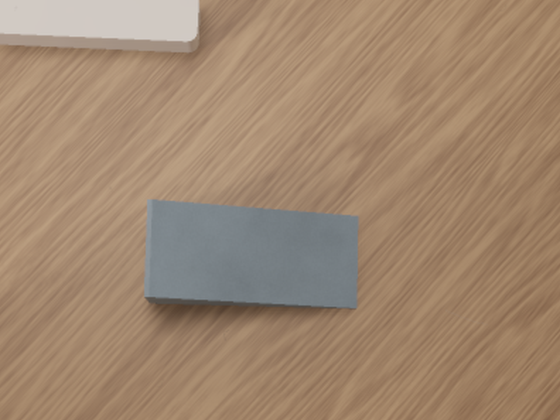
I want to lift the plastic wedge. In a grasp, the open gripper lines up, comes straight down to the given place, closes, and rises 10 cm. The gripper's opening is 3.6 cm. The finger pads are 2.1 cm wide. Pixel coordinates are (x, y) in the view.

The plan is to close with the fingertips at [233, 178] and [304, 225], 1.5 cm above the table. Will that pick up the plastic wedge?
No.
